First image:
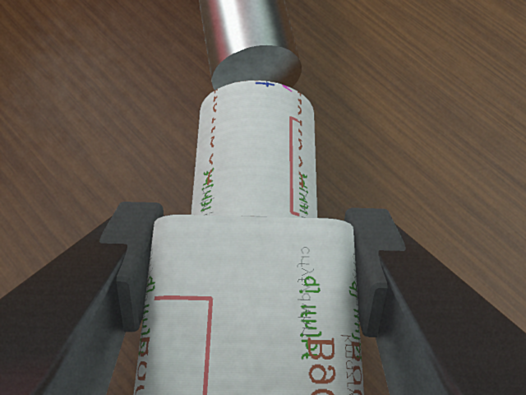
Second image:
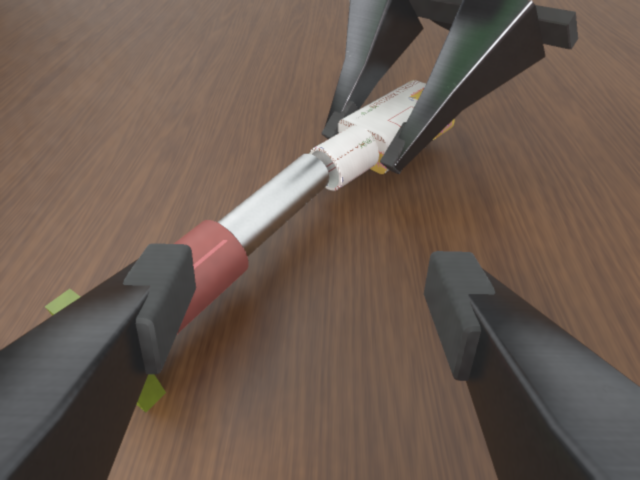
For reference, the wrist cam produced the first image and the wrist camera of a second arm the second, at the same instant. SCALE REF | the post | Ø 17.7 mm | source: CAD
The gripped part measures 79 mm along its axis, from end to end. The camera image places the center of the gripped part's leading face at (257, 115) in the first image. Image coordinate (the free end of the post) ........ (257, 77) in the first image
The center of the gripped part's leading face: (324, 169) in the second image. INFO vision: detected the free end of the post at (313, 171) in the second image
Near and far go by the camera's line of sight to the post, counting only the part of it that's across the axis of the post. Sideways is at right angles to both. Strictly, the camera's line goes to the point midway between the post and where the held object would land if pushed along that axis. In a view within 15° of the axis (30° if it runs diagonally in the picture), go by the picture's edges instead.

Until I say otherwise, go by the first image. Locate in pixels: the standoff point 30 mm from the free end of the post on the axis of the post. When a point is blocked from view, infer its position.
(287, 221)

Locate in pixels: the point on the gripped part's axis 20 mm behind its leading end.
(254, 211)

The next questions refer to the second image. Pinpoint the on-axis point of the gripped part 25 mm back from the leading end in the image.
(361, 146)

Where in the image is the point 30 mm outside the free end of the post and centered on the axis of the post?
(350, 140)

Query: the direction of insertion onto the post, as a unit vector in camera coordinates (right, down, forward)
[-0.59, 0.59, -0.55]

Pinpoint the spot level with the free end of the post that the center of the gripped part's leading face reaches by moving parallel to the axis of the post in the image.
(315, 177)

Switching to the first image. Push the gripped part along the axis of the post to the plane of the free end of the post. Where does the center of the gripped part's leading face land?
(251, 86)

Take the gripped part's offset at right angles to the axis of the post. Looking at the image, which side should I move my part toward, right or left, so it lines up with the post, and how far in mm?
Right, 1.5 mm

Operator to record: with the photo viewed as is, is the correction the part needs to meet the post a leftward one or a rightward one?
Rightward

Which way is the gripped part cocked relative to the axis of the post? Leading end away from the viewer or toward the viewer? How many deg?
2° away

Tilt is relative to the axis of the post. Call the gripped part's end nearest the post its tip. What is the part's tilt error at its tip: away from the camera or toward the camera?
The tip is off by 2° away from the camera.

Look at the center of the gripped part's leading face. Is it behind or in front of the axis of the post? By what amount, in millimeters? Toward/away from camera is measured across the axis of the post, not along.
2.6 mm behind

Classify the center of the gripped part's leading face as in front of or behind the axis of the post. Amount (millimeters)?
2.6 mm behind
